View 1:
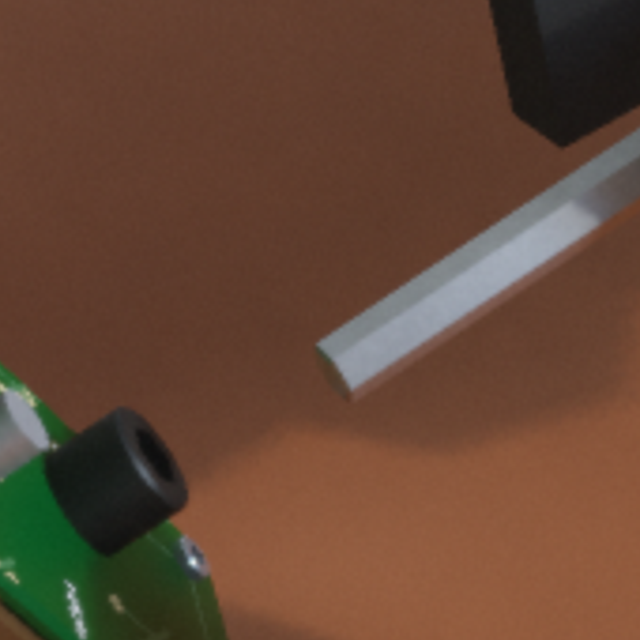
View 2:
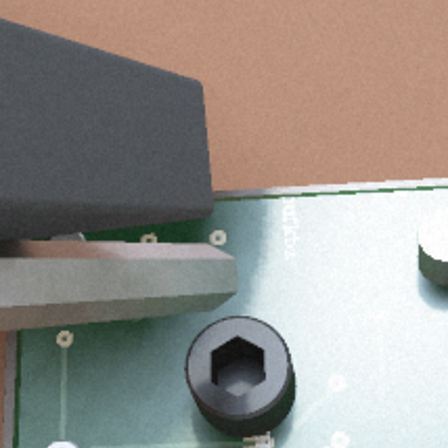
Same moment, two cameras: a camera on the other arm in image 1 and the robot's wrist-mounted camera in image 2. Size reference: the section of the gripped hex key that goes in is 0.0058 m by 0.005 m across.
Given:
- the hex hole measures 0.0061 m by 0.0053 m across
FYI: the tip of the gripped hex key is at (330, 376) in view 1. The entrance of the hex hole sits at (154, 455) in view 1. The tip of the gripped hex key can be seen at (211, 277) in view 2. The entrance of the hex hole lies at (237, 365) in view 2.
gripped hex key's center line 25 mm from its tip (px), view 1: (587, 204)
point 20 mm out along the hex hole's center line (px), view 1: (353, 323)
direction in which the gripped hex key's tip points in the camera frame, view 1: [-0.83, 0.55, 0.02]
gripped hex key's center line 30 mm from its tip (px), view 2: (52, 283)
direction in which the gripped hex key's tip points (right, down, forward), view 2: [0.37, 0.01, 0.93]
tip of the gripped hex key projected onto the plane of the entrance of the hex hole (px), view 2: (231, 333)
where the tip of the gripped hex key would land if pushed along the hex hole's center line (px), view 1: (165, 484)
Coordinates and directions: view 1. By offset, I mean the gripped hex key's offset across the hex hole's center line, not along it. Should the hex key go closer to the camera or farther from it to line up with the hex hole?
Farther
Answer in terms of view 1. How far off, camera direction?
2.1 mm too close to the camera.
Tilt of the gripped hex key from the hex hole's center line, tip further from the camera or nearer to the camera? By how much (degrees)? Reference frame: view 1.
nearer, 24°
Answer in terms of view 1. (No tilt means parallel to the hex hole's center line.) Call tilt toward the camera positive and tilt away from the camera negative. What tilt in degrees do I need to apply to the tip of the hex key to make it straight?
-24°
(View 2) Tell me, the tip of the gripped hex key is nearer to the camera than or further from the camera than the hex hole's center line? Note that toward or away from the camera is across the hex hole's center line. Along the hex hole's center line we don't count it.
further
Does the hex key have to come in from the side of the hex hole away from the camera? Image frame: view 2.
Yes
